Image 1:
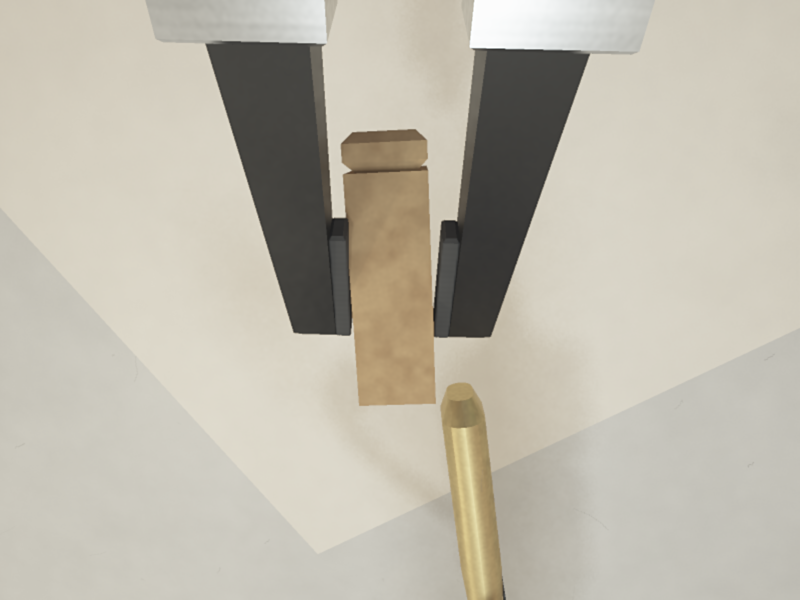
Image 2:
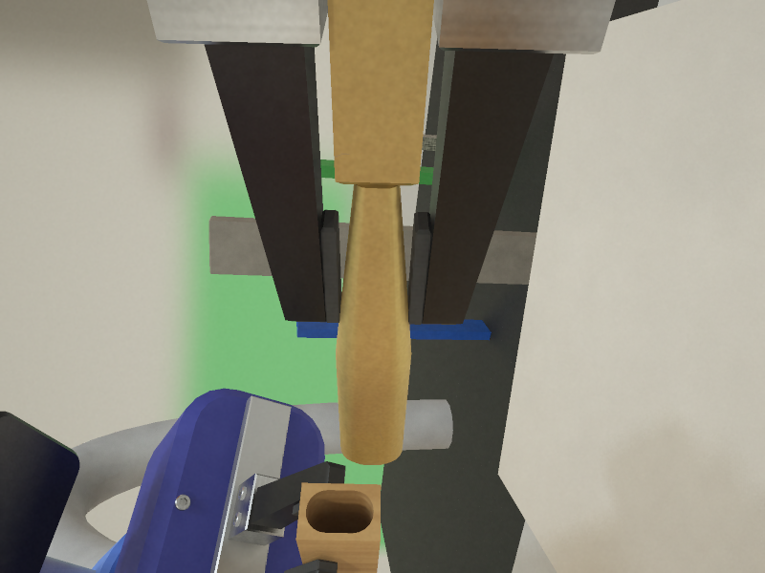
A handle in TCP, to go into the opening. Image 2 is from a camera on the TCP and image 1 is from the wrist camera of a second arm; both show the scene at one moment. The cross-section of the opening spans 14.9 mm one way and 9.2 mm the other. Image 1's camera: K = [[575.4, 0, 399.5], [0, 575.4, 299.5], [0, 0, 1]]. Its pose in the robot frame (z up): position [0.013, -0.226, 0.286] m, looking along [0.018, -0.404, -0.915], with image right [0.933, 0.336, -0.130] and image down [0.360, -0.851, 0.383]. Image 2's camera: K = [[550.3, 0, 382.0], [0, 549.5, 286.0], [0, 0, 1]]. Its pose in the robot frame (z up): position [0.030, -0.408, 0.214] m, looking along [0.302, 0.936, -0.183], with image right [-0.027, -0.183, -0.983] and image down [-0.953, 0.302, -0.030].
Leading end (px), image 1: (459, 391)
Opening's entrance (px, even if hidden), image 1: (399, 382)
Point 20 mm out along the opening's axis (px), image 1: (404, 483)
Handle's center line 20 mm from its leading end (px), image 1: (471, 486)
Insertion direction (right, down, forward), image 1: [-0.05, -0.96, -0.26]
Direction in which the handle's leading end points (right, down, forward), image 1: [-0.14, -0.96, -0.25]
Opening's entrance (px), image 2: (339, 511)
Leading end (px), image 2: (371, 455)
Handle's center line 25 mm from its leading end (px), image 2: (372, 390)
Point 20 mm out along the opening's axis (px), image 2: (337, 475)
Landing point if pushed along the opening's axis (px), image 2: (370, 464)
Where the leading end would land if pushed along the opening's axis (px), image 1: (459, 365)

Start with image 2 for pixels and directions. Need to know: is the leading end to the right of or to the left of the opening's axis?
Right

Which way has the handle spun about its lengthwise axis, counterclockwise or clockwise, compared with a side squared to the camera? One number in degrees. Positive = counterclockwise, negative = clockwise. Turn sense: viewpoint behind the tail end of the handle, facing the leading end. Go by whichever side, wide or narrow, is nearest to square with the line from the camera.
0

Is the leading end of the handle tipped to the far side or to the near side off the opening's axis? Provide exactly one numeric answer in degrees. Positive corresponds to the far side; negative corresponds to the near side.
-5

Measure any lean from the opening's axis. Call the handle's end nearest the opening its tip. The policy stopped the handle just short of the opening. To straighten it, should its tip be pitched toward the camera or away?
Its tip should be pitched away from the camera.

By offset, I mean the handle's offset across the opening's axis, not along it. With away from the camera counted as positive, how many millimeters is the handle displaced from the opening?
10.5 mm

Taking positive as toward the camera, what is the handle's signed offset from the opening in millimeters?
-10.5 mm

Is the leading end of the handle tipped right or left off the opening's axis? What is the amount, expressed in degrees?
0°

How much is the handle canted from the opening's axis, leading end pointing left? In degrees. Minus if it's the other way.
0
